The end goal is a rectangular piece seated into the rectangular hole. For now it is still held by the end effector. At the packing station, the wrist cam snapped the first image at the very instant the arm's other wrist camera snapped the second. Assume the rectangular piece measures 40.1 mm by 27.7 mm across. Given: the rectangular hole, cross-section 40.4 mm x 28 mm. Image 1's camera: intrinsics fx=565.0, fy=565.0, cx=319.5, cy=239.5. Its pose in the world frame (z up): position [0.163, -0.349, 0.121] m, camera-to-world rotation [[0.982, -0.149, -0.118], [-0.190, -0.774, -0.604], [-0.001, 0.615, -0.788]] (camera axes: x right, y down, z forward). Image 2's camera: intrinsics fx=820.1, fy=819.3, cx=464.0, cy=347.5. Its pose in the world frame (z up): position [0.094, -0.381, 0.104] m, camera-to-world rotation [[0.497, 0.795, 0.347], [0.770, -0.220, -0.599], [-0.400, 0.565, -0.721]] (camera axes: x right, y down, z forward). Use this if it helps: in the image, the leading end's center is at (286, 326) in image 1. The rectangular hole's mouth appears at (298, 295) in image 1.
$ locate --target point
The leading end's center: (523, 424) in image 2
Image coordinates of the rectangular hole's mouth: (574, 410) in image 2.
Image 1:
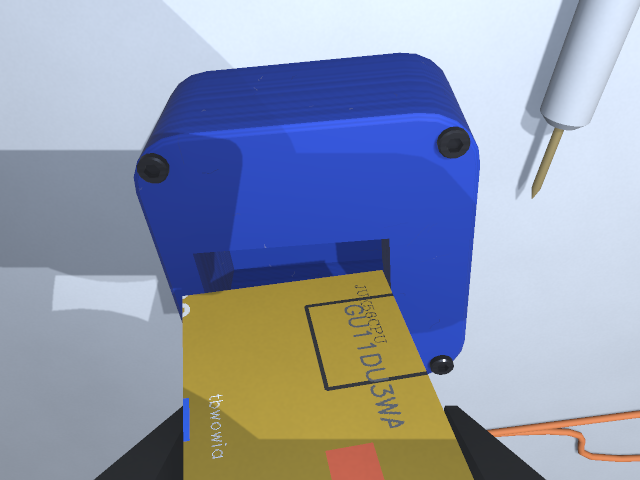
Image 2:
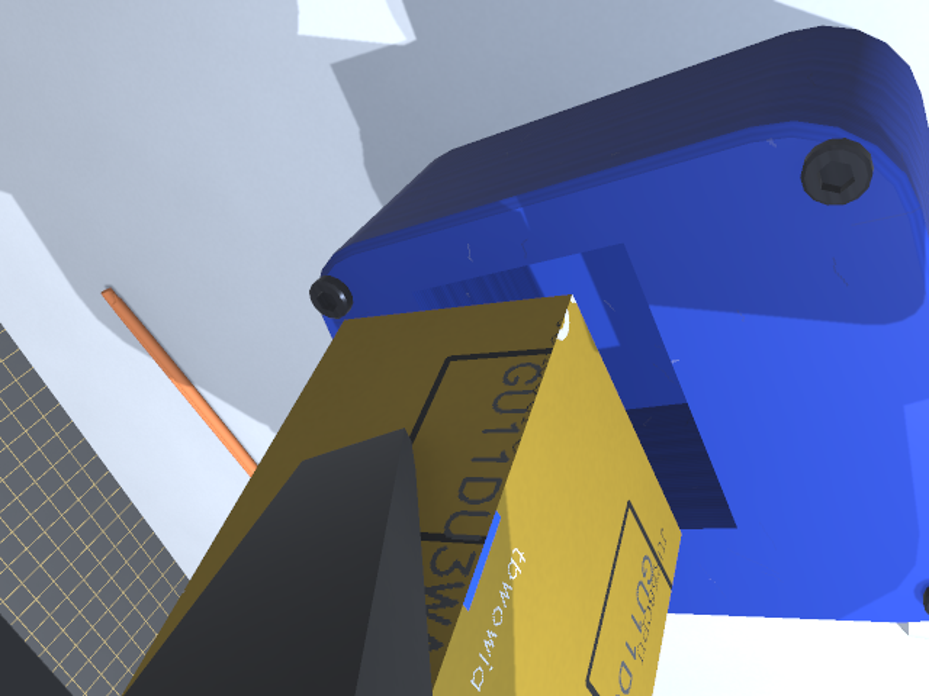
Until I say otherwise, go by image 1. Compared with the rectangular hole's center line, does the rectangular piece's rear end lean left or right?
Right

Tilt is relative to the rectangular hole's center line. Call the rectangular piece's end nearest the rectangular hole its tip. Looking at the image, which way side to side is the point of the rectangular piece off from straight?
Left

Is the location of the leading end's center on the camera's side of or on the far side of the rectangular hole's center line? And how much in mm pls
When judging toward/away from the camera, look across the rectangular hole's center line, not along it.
Far side, 4.2 mm

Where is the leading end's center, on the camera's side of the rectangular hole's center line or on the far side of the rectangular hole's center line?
Far side

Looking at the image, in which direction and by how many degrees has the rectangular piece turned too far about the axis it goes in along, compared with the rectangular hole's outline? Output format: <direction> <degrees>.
clockwise 6

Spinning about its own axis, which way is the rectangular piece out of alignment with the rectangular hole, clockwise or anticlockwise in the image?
It's out clockwise.

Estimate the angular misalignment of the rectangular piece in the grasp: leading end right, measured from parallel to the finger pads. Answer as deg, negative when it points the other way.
-11

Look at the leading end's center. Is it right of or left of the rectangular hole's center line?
Left

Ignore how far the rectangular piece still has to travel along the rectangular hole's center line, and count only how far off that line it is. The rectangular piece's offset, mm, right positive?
-2.1 mm

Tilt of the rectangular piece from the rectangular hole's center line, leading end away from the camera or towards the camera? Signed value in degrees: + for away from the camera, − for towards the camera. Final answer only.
1

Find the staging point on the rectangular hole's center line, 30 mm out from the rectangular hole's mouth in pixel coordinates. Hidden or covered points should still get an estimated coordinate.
(293, 413)

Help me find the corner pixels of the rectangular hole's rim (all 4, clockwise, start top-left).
(192, 253), (389, 238), (392, 333), (220, 344)

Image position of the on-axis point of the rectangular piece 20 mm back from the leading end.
(302, 403)

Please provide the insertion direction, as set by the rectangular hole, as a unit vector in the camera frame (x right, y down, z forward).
[0.00, -0.62, 0.79]

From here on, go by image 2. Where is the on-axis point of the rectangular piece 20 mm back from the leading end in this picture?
(470, 573)

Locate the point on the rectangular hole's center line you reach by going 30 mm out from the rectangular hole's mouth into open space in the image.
(479, 605)

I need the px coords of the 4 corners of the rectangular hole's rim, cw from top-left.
(411, 292), (623, 242), (737, 528), (539, 532)

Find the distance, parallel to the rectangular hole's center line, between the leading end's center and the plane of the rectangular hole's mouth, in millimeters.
5.5 mm

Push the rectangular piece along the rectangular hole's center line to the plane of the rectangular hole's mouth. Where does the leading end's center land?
(539, 395)

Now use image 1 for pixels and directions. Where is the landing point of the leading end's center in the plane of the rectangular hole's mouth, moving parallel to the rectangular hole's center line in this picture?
(287, 308)
